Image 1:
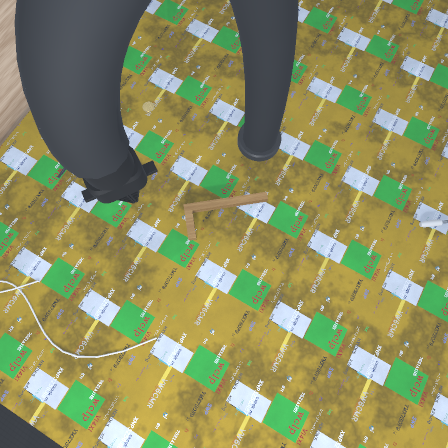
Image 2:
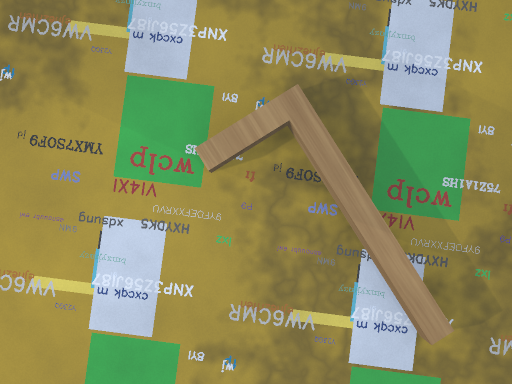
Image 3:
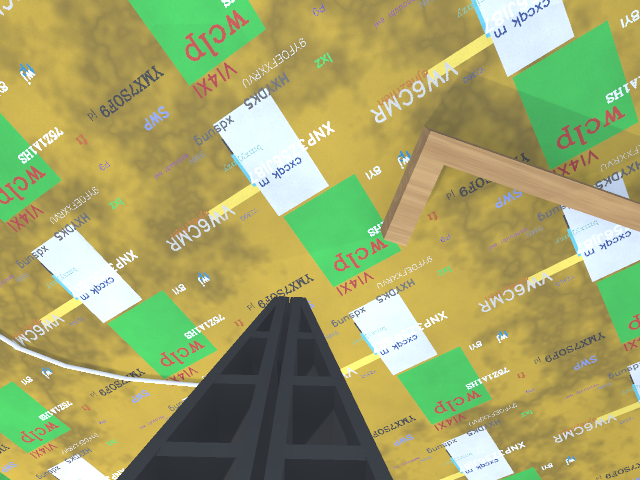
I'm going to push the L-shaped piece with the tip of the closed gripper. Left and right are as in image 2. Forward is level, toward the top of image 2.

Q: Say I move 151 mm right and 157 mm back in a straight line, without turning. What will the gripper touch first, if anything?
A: Nothing
